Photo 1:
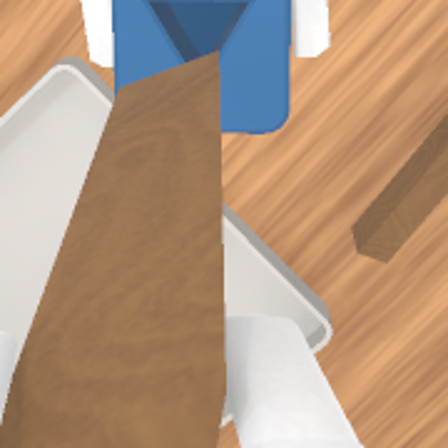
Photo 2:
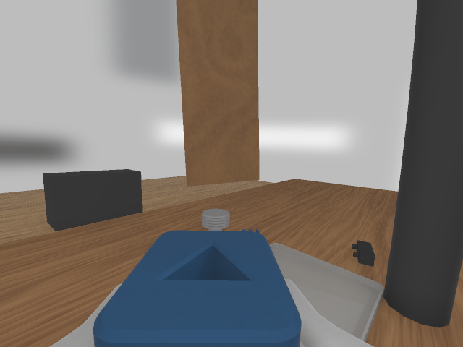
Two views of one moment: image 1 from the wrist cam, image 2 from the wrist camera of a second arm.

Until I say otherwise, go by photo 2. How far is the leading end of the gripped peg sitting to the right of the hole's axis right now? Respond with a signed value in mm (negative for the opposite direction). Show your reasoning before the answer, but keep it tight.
Tip at (218, 180), hole at (209, 263)
Gap along the axis ≈ 20.5 mm
Pushed straight in, it lands at (217, 251)
Its miss has a component of 7.5 px right
Scale that way ≈ 3.71 px/mm
Offset = 7.5 / 3.71 = 2.0 mm
Answer: 2.0

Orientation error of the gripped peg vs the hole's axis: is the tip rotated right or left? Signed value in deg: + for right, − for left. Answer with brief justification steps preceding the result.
Tip at (218, 180)
30 mm back along its center line: (214, 63)
If it were straight, that would be at (220, 62)
The difference has a component of 6.7 px left
At about 3.98 px/mm, that's 6.7 / 3.98 = 1.7 mm
Its tail end leans asin(1.7 / 30) = 3° that way, so its tip points right
Answer: 3

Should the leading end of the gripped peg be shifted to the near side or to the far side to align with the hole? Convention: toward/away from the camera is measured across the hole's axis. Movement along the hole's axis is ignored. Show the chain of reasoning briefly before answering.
Photo 2: tip at (218, 180), hole at (209, 263)
Photo 1: tip at (180, 96), hole at (198, 31)
Let g be the gap along the axis, d the offset away from photo 2's camera, and s the offset to the right in photo 2
s ≈ 2.0 mm
In photo 2 it looks 20.9 mm out along the axis: 0.86 g + 0.51 d - 0.01 s = 20.9
In photo 1 it looks 12.0 mm out along the axis: 0.27 g + 0.9 d + 0.33 s = 12.0
Solving: g = 20.5 mm, d = 6.4 mm
Answer: near side

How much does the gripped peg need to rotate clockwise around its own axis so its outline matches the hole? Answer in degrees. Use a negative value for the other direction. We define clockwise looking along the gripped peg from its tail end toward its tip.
21

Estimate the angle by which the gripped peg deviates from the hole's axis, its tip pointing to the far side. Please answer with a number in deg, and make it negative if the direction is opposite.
-1
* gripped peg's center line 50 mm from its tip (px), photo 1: (158, 268)
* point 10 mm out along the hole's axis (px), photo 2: (210, 226)
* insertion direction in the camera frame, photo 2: [-0.03, 0.99, 0.14]
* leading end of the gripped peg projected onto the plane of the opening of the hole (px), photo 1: (190, 61)
